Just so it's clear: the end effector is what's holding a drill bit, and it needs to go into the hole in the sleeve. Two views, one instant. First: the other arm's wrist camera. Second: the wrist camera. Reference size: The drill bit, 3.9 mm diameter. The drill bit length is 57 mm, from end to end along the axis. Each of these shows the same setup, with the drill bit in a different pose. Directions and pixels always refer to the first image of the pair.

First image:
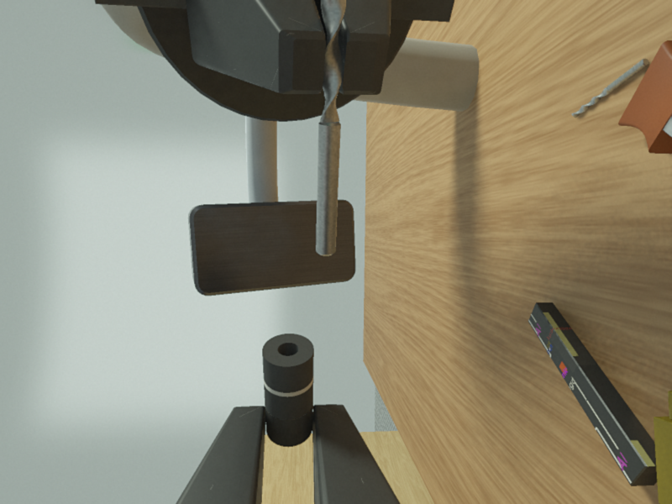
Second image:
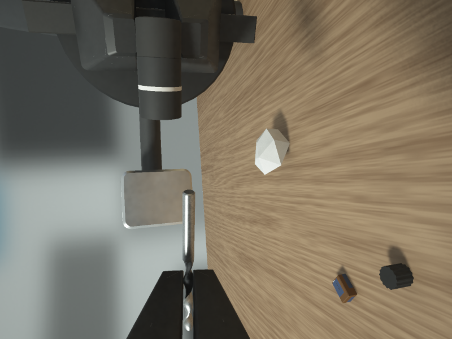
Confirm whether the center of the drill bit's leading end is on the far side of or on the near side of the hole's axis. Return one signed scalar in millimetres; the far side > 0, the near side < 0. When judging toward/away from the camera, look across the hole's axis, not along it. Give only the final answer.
2
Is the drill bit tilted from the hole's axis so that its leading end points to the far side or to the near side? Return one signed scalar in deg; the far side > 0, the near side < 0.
1.0
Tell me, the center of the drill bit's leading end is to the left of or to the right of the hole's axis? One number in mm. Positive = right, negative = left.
8
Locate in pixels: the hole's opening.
(288, 349)
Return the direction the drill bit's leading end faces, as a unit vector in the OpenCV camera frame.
[-0.04, 0.89, 0.46]

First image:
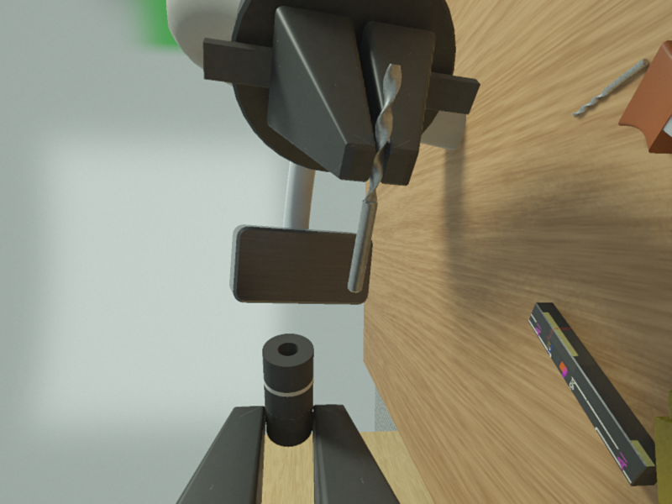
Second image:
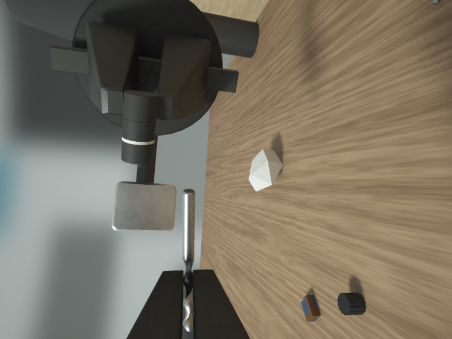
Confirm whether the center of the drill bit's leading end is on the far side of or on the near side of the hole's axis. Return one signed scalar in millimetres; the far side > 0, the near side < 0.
25
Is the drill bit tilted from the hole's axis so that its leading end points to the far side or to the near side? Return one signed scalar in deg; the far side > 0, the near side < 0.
-1.4
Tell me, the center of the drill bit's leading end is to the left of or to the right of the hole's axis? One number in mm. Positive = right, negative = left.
16
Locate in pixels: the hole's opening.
(288, 349)
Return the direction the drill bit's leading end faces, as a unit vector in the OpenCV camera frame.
[-0.14, 0.90, 0.41]

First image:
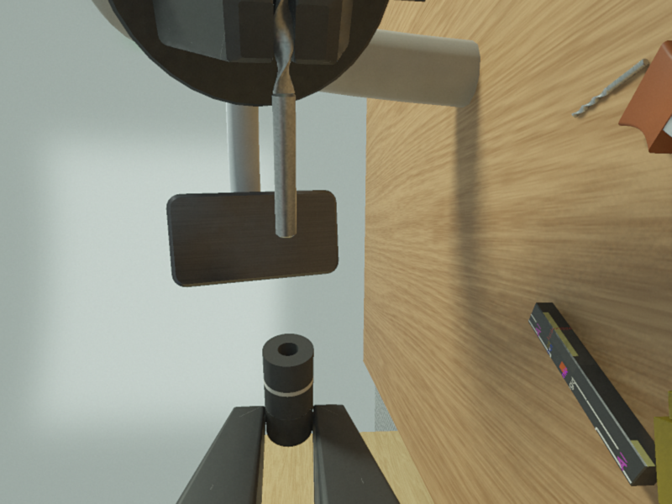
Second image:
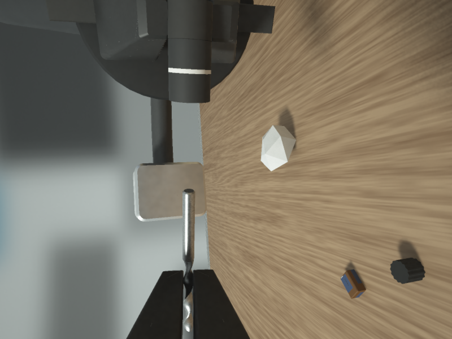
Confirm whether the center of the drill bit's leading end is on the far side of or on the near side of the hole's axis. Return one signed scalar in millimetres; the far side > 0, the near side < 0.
0
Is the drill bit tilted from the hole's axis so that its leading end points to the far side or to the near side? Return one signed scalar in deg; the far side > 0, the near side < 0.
0.0
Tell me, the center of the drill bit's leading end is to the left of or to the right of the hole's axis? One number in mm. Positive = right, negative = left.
0
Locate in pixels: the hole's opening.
(288, 349)
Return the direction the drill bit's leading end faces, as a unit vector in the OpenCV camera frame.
[-0.04, 0.90, 0.44]
